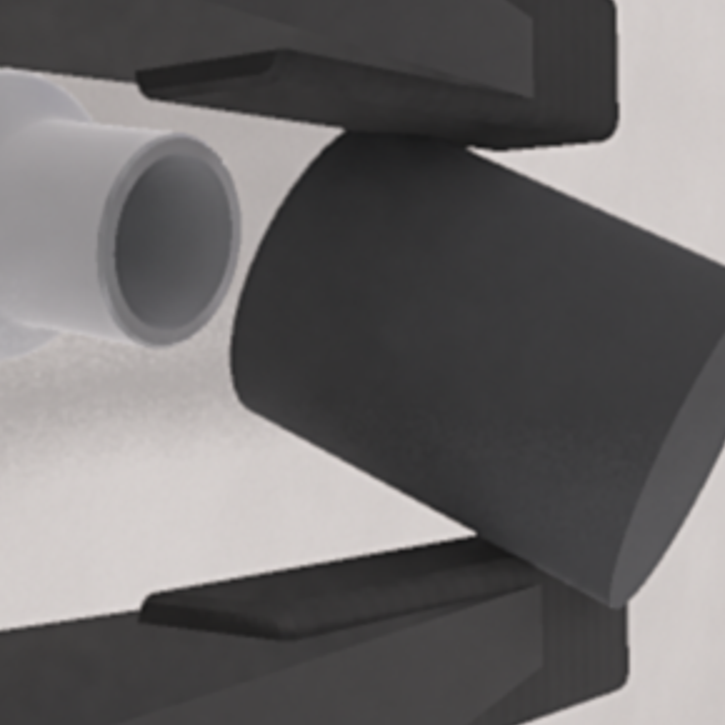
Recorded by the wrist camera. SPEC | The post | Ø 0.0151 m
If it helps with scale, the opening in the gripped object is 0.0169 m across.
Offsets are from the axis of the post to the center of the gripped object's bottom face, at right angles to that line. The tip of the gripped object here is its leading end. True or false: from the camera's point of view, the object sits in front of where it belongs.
True
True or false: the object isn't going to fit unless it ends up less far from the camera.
False
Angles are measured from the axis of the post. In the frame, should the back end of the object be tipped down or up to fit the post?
up
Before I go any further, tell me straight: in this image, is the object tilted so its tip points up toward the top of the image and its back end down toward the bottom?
Yes
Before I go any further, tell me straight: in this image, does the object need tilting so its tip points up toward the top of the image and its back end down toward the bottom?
No
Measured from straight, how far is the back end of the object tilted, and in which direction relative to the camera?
10.8°, away from the camera
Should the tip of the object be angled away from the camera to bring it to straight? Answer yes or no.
yes
